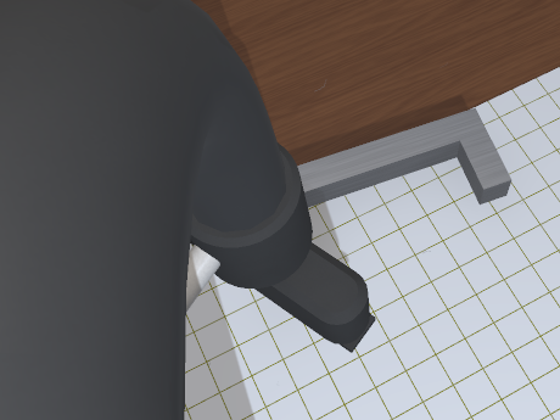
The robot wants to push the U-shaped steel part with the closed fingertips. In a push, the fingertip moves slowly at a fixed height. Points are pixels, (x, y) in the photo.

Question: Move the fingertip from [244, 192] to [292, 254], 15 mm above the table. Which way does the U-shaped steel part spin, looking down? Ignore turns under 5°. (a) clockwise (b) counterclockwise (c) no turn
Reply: b
